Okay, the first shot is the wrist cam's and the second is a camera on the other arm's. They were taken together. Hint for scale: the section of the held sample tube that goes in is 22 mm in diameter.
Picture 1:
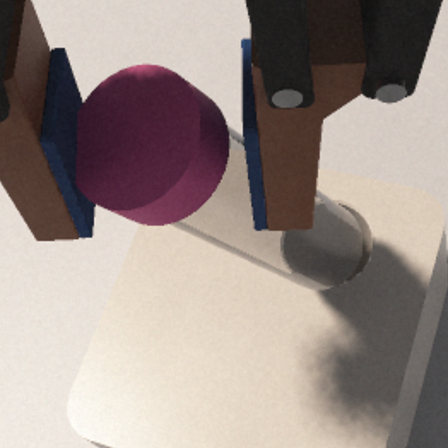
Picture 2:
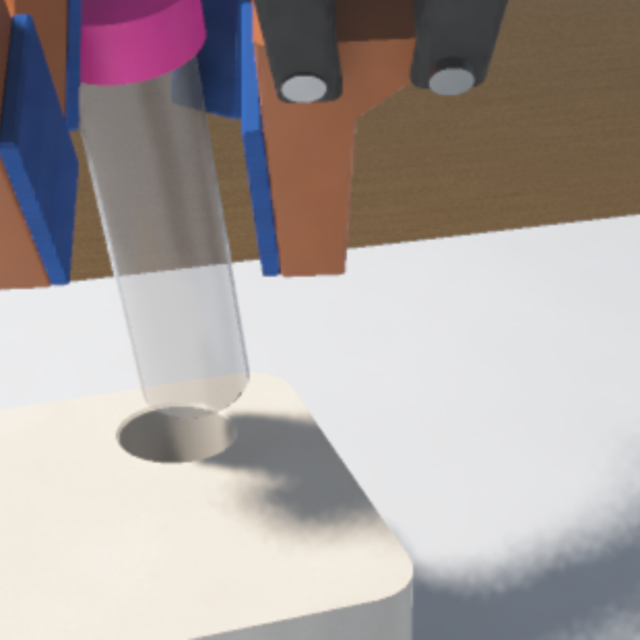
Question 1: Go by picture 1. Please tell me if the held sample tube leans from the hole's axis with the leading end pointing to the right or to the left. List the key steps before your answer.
Leading end at [322, 246]
50 mm back along its center line: [233, 194]
If it were straight, that would be at [290, 150]
The difference has a component of 68.1 px to the left
At about 4.88 px/mm, that's 68.1 / 4.88 = 14.0 mm
Its back end leans asin(14.0 / 50) = 16° that way, so its leading end points to the right
=> Right
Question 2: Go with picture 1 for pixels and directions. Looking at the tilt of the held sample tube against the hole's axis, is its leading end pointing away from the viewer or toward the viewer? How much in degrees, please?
Away, 5°
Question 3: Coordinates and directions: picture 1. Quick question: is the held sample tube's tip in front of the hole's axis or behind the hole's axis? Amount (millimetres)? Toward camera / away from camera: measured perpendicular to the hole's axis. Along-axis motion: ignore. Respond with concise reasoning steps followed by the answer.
Picture 1: leading end at [322, 246], hole at [327, 242]
Picture 2: leading end at [196, 382], hole at [177, 431]
Let g be the gap along the axis, d the offset away from picture 1's camera, and s the offset to the right in picture 1
s ≈ -1.6 mm
In picture 1 it looks -0.7 mm out along the axis: 0.42 g + 0.91 d + 0.01 s = -0.7
In picture 2 it looks 9.5 mm out along the axis: 0.87 g + 0.34 d + 0.35 s = 9.5
Solving: g = 14.5 mm, d = -7.4 mm
=> In front, 7.4 mm
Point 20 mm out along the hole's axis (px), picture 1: [317, 210]
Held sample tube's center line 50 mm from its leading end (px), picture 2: [155, 178]
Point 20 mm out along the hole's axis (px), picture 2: [174, 343]
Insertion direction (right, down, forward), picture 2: [0.01, 0.95, 0.31]
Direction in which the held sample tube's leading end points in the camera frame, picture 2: [0.11, 0.82, 0.56]
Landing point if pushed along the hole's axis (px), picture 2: [197, 445]
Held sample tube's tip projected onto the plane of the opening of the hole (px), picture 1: [329, 268]
